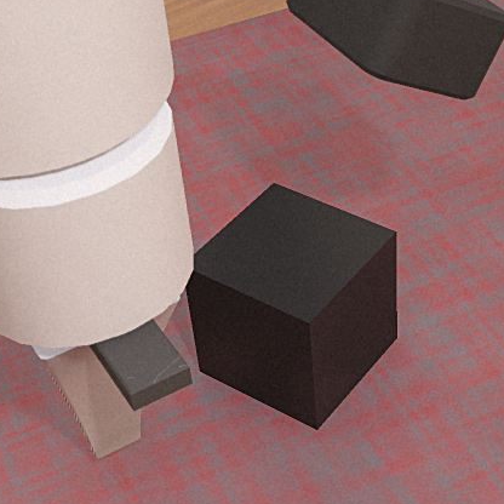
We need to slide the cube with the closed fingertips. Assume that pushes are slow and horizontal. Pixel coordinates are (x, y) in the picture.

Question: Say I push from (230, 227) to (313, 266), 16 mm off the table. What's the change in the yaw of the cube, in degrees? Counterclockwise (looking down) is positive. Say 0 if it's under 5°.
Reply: -28
